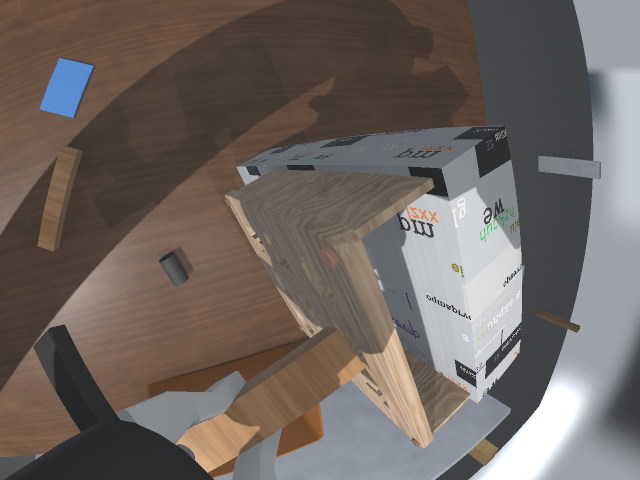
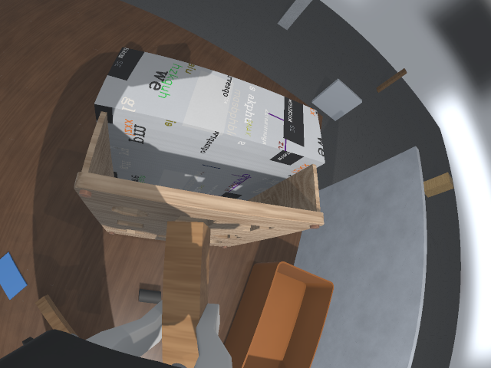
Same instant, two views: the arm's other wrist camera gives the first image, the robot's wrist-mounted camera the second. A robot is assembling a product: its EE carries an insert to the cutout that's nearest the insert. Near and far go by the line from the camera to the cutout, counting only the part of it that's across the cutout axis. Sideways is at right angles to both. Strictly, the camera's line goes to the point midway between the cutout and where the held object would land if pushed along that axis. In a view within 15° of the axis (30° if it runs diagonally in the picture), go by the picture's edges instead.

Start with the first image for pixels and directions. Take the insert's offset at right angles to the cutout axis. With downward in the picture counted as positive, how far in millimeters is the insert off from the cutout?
-1.8 mm

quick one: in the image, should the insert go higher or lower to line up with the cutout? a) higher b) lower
b

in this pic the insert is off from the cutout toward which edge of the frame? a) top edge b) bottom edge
a

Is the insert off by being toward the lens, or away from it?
Toward the lens, 1.8 mm.

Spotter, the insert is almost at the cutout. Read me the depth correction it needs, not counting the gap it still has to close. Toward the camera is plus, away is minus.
-1.8 mm

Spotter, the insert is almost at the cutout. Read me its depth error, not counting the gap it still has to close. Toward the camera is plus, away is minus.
+1.8 mm
